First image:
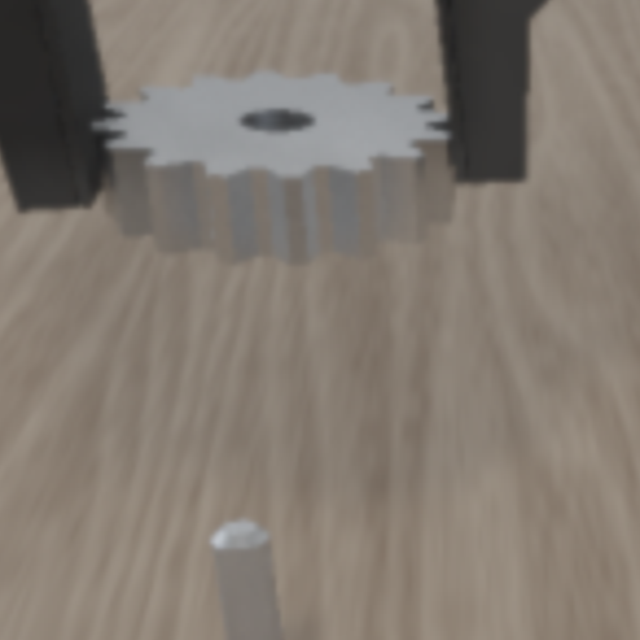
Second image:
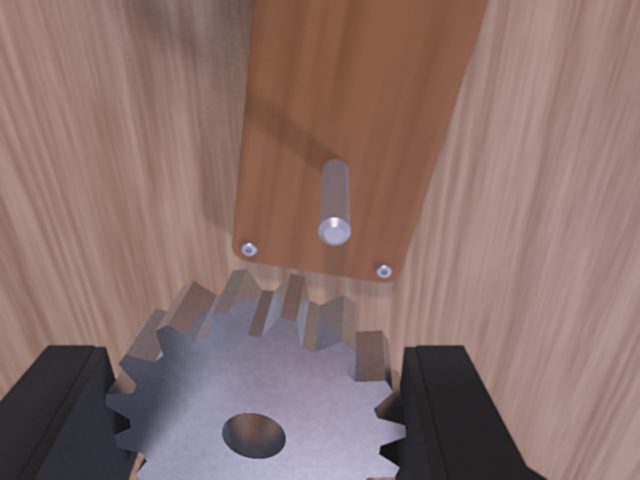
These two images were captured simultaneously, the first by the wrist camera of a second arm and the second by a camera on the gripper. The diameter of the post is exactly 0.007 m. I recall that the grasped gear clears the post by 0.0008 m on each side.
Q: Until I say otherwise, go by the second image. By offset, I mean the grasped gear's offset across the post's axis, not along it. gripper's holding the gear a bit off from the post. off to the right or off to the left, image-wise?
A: to the left
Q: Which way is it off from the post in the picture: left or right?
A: Left
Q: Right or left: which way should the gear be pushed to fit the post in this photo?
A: It should be pushed to the right.
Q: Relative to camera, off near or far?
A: Far
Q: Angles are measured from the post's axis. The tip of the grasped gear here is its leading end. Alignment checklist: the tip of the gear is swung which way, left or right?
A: right
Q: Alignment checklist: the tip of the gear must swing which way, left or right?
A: left
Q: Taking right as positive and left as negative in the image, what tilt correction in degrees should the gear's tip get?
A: -2.7°
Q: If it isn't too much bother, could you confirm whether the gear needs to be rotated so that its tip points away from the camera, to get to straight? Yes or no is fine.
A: No
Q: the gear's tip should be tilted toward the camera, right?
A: yes
